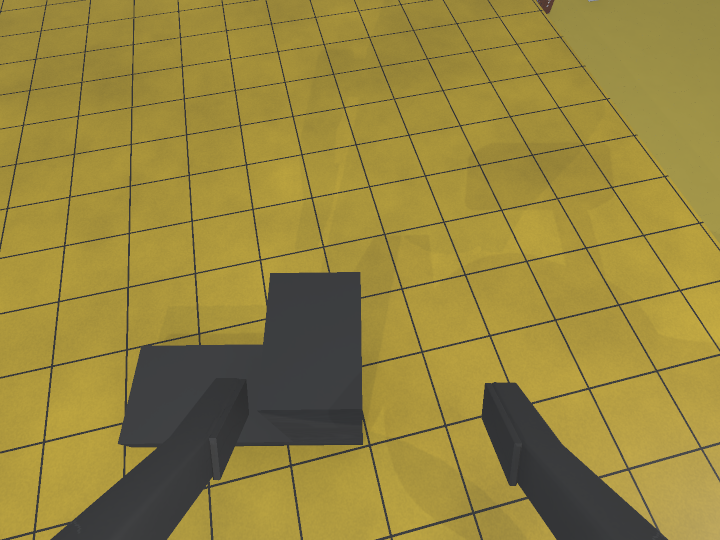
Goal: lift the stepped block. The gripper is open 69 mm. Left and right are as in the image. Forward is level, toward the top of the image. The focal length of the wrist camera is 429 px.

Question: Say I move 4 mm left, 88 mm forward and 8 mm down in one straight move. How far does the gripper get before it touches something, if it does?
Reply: All the way

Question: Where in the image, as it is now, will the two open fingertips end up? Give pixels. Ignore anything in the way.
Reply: (269, 180) and (439, 181)

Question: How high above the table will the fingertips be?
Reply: 37 mm
